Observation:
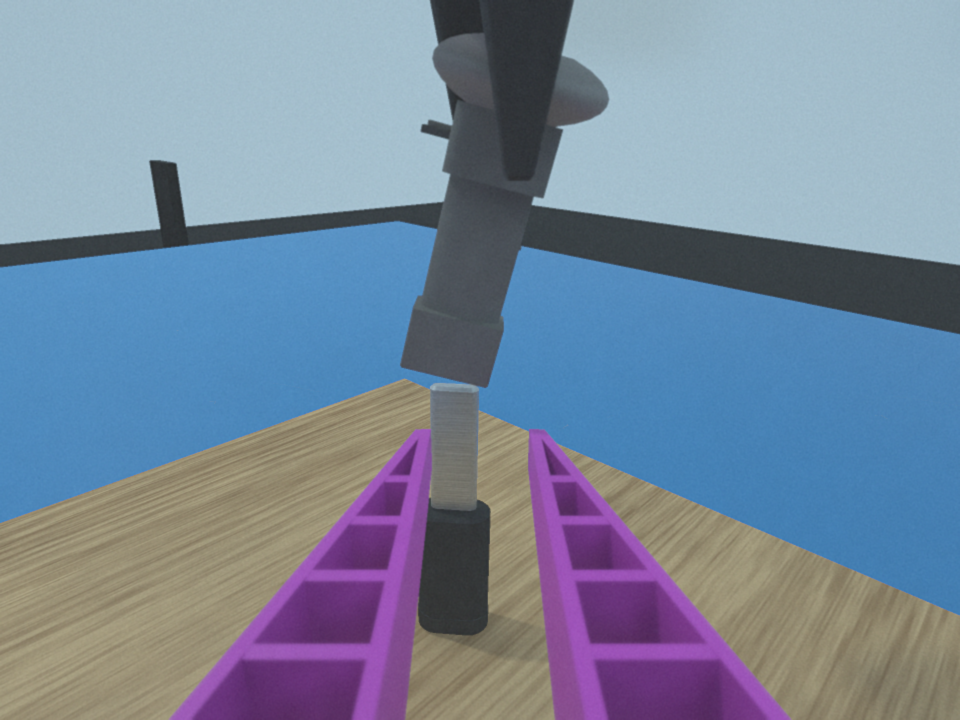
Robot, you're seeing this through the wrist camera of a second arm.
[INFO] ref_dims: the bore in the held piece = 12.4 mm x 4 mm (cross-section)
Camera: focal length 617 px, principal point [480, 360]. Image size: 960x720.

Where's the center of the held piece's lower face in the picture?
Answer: [445, 369]
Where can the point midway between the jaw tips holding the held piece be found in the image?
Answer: [491, 172]
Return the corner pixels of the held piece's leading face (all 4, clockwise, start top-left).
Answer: [405, 350], [488, 370], [487, 389], [399, 367]
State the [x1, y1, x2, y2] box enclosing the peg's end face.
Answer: [433, 382, 475, 388]
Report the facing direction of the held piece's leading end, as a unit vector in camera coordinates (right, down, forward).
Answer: [-0.25, 0.90, 0.36]
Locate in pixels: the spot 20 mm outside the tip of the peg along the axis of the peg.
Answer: [454, 306]
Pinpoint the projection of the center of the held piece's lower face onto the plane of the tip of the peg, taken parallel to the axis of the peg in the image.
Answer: [445, 426]
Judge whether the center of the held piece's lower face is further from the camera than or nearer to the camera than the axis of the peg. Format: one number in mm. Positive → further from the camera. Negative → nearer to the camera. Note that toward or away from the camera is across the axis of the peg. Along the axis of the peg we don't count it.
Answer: -21.8
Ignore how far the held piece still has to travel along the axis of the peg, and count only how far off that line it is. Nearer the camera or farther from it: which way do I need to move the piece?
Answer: Farther from it.
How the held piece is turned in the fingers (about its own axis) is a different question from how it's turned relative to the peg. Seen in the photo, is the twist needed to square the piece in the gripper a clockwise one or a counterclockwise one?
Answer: It's a counterclockwise twist.
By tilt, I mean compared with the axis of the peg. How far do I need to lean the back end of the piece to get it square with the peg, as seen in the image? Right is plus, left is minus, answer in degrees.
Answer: -13.2°
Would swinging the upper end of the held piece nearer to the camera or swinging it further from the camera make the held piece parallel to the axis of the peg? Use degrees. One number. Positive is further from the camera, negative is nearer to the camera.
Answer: 1.2
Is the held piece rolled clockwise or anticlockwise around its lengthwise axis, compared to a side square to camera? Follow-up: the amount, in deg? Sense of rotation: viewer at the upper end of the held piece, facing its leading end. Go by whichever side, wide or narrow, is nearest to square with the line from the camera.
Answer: anticlockwise, 1.3 deg
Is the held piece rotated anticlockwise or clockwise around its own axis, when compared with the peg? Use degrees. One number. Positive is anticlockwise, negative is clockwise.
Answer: 3.3
